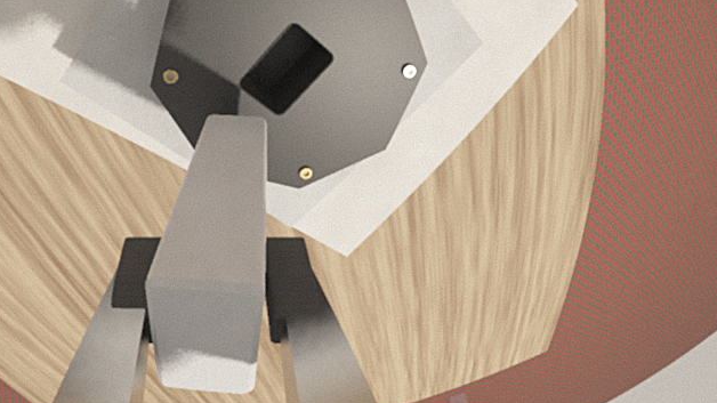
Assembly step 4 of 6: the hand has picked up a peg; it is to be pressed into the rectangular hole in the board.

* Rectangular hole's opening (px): [286, 70]
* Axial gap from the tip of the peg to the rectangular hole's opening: 16.9 mm
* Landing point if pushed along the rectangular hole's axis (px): [233, 133]
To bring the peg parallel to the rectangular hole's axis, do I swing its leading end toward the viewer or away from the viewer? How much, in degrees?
Toward, 7°
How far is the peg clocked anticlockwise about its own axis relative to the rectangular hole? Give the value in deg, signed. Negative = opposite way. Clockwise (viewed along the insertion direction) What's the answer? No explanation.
38
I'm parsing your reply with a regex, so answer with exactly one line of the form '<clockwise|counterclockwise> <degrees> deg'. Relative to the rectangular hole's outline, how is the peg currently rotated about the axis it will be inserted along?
counterclockwise 38 deg
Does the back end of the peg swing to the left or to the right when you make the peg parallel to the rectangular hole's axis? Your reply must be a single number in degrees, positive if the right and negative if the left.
5
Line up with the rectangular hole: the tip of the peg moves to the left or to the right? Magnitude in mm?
Right, 23.8 mm
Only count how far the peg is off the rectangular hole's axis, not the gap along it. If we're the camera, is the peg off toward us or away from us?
away from us
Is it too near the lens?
No
